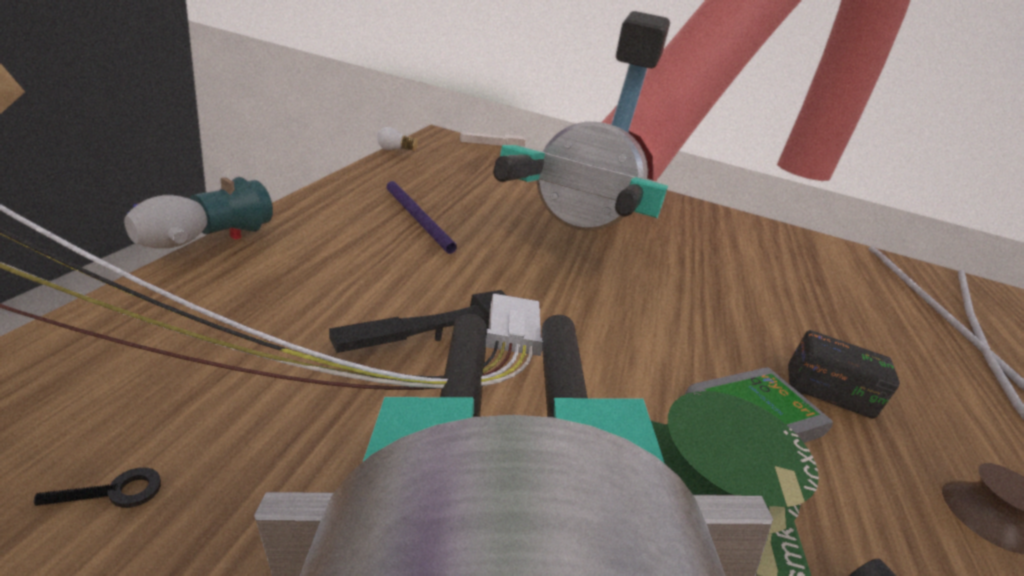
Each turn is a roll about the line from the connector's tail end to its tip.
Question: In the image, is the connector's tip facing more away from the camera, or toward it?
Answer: away

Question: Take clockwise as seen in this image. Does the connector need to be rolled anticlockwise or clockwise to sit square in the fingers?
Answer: anticlockwise
